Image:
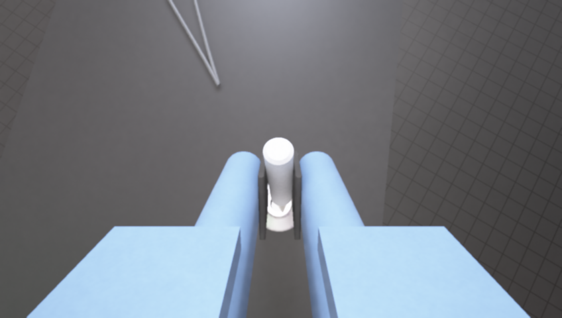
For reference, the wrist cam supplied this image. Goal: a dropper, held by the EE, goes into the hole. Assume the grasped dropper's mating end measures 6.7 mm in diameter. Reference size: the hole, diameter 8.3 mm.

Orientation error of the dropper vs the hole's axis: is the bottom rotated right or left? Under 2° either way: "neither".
neither

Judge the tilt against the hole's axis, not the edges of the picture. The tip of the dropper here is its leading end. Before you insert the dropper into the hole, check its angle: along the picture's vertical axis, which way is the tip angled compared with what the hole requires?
Down

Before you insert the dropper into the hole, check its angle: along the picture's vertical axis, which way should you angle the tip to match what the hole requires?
Up

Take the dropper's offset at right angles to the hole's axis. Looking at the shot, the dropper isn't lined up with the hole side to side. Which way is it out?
Right

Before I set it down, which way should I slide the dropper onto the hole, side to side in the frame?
Left

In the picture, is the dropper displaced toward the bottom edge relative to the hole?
Yes

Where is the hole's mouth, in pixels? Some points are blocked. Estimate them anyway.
(278, 203)

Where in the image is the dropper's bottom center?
(282, 211)

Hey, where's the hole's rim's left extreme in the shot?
(269, 203)

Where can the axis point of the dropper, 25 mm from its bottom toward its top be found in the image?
(281, 192)

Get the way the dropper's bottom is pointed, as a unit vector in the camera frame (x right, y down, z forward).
[0.02, 0.44, 0.90]

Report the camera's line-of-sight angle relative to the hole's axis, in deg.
3.4

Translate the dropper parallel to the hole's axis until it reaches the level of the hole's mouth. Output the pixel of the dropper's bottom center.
(282, 211)
